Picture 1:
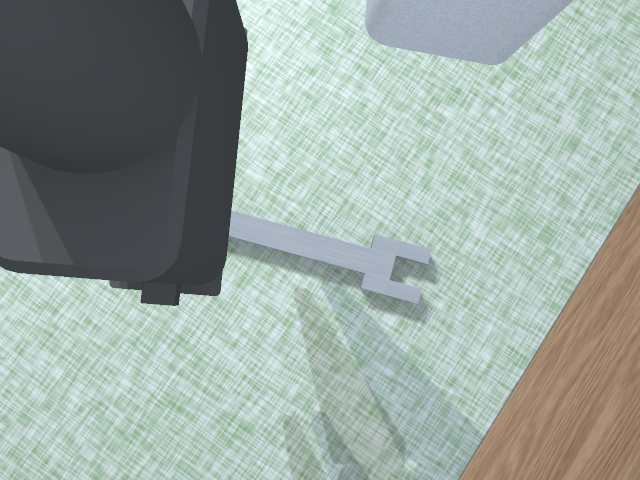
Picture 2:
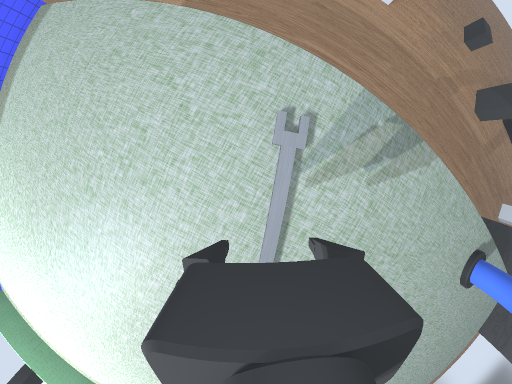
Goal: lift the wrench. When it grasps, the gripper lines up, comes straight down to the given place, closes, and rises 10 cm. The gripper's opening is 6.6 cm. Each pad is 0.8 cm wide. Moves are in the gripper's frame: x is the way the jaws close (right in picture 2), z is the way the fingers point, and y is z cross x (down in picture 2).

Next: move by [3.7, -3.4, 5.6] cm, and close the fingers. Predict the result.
It's held firmly, and lifts cleanly.
